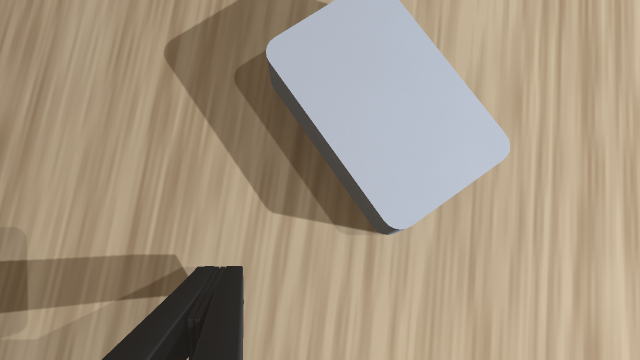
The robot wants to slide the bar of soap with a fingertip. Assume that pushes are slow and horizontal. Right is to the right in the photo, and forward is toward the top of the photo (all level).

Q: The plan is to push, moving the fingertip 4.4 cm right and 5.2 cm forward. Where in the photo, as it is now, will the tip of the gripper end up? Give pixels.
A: (351, 136)

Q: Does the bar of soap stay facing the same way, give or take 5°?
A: Yes
